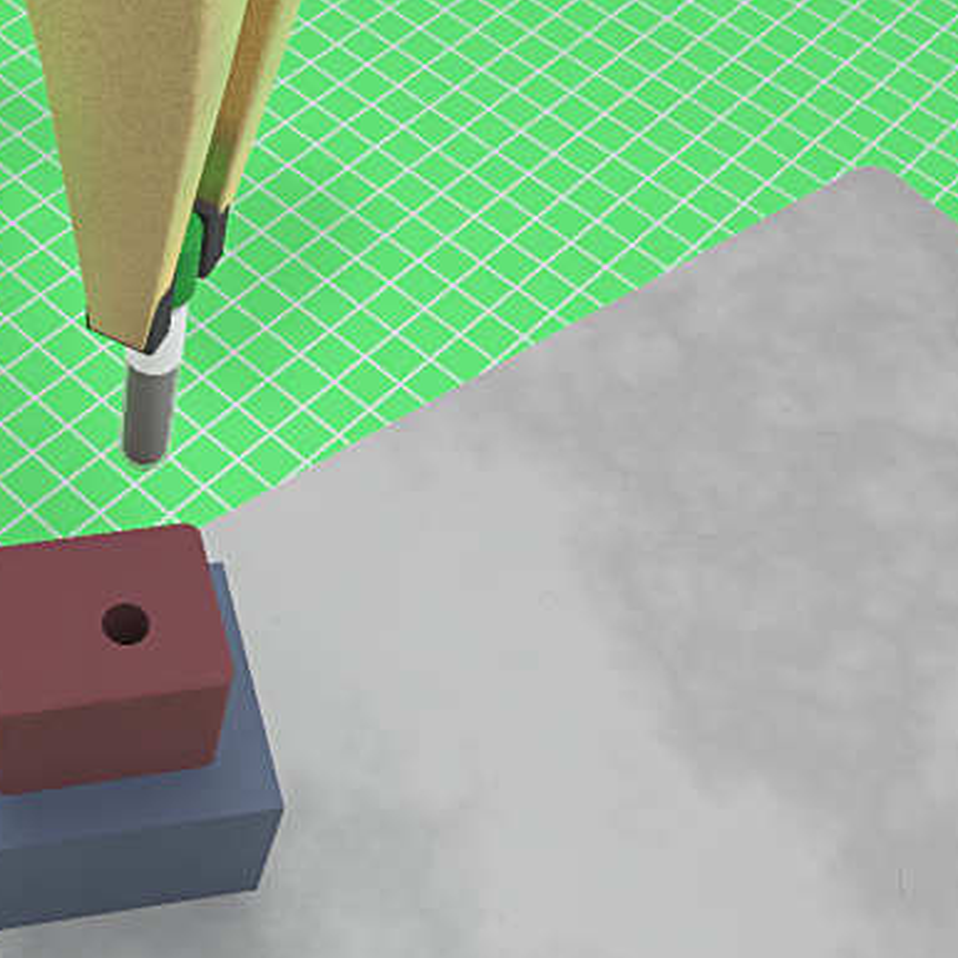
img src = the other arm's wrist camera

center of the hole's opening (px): (126, 624)
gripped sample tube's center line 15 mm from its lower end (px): (149, 397)
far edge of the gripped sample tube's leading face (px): (145, 433)
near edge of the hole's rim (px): (123, 645)
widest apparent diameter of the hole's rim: 48 px
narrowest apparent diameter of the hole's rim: 42 px
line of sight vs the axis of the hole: 29.3°
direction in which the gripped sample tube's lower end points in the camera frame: [-0.03, 0.54, 0.84]
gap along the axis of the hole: 58.9 mm
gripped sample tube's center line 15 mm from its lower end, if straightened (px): (149, 397)
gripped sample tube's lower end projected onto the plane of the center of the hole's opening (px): (126, 623)
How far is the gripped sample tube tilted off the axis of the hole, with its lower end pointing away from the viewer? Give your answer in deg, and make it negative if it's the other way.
-0.3
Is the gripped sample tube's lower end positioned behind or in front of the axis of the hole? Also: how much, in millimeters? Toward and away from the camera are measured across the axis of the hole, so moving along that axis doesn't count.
0.2 mm behind
